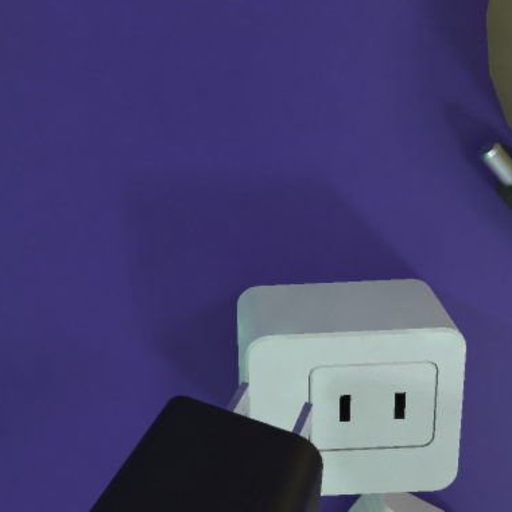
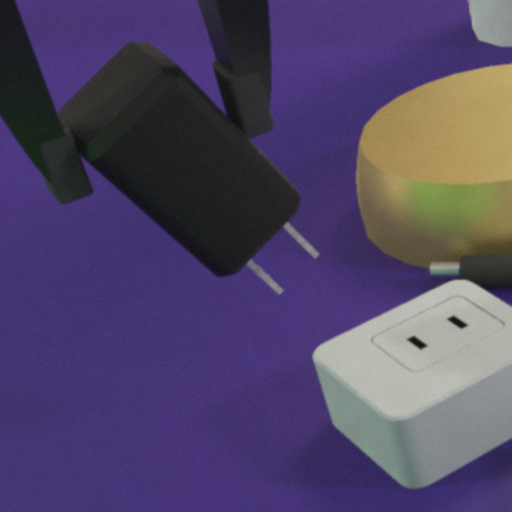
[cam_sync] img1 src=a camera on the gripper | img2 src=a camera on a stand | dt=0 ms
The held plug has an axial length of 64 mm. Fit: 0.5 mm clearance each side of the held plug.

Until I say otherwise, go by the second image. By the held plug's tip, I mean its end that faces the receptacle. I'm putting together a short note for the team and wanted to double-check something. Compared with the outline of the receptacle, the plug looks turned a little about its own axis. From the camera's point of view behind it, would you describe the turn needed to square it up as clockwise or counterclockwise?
Counterclockwise
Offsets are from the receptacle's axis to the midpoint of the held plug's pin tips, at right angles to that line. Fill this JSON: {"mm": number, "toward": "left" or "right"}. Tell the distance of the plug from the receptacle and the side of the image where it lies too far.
{"mm": 31, "toward": "left"}
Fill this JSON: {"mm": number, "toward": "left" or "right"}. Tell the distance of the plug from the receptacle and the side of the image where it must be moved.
{"mm": 31, "toward": "right"}
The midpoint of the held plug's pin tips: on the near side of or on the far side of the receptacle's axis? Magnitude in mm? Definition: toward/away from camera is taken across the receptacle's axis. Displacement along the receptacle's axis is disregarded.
9 mm to the far side
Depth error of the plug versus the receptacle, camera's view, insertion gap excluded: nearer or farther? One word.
farther
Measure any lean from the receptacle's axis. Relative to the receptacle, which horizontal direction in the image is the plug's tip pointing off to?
Right
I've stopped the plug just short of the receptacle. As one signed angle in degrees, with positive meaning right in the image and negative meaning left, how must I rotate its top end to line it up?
24°
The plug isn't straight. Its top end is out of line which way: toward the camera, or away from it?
toward
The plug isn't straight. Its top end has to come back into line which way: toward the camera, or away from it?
away
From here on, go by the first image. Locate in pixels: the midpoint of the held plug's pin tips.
(276, 404)
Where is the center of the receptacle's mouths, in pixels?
(372, 407)
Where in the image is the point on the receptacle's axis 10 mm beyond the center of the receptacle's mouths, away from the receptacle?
(384, 438)
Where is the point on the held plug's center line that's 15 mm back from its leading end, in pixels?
(249, 458)
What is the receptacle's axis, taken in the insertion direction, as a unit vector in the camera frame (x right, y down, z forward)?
[0.00, -0.27, 0.96]
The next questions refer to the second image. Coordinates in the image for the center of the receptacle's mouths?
(437, 332)
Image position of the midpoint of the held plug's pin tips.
(295, 270)
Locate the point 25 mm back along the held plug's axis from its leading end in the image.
(229, 207)
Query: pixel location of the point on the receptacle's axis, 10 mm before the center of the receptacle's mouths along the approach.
(430, 299)
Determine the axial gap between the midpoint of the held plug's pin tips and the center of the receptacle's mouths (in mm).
22
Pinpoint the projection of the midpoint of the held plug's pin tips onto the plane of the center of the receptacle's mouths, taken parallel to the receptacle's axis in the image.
(317, 344)
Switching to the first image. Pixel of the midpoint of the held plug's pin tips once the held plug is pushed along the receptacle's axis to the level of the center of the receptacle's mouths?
(262, 336)
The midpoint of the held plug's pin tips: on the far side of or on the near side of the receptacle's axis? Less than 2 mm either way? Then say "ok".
near side
